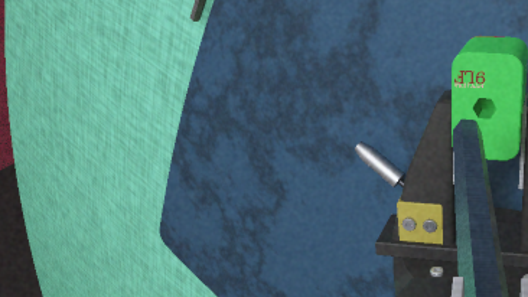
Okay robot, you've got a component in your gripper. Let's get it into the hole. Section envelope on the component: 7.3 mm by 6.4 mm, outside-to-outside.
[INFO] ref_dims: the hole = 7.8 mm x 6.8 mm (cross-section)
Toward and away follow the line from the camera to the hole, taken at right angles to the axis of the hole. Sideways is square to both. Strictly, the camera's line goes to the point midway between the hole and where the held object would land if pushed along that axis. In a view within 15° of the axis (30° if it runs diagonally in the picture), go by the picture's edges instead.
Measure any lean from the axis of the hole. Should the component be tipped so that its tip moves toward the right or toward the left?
Its tip should move toward the right.

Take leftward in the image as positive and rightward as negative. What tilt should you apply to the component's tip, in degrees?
-10°

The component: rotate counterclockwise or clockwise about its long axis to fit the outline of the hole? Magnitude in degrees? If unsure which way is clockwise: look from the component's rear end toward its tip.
Counterclockwise, 6 deg

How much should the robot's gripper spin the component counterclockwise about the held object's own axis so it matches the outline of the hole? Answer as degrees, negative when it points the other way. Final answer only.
6

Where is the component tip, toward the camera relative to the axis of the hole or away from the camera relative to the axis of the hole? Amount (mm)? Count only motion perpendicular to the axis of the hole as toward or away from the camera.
Toward, 5.1 mm

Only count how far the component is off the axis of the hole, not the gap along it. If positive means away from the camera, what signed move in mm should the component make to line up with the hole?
+5.1 mm
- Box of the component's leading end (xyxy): [455, 120, 479, 141]
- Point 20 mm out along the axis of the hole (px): (475,131)
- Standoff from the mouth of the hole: 33.1 mm
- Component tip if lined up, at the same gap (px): (468,150)
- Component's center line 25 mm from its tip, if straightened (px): (448,174)
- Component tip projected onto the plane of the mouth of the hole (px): (484,91)
